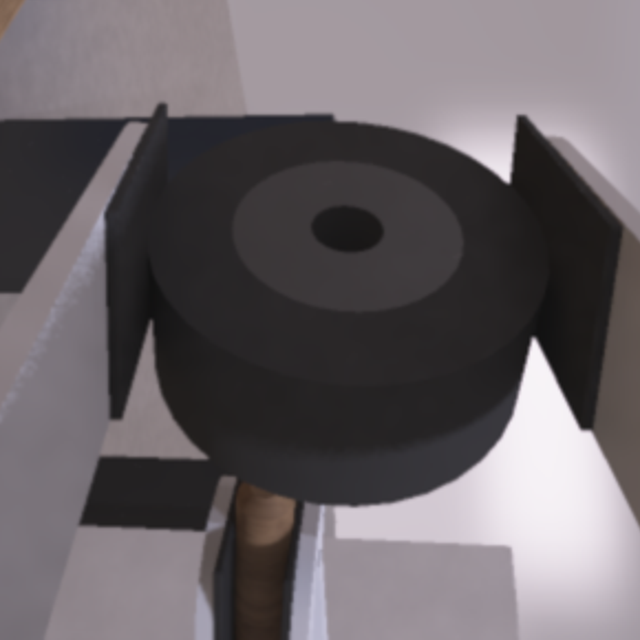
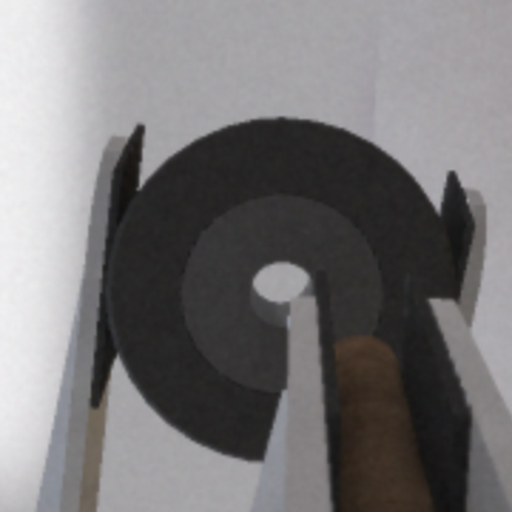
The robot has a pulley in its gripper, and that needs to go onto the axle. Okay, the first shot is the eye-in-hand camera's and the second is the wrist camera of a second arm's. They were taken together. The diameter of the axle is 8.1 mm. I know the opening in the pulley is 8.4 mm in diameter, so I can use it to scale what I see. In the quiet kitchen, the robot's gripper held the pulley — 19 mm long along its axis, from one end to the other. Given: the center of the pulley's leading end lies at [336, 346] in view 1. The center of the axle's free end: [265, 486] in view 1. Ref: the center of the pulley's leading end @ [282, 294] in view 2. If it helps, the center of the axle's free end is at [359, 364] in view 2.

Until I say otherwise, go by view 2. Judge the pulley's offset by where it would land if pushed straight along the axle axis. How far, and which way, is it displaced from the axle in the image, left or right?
8.5 mm left

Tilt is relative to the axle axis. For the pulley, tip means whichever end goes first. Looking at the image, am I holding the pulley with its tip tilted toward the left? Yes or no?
No

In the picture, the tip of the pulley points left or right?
right

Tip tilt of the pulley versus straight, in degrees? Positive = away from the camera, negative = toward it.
-9°
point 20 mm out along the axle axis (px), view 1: [269, 370]
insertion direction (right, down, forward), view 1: [-0.04, 0.92, 0.39]
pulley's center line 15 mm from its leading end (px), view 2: [280, 278]
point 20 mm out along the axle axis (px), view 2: [349, 306]
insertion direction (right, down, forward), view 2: [0.02, 0.26, -0.97]
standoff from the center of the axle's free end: 25.1 mm
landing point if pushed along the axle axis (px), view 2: [280, 365]
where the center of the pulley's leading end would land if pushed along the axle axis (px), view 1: [326, 495]

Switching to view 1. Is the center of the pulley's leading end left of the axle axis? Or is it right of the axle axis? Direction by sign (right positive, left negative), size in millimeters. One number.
8.5

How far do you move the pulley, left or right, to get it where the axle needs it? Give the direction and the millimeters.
8.5 mm left
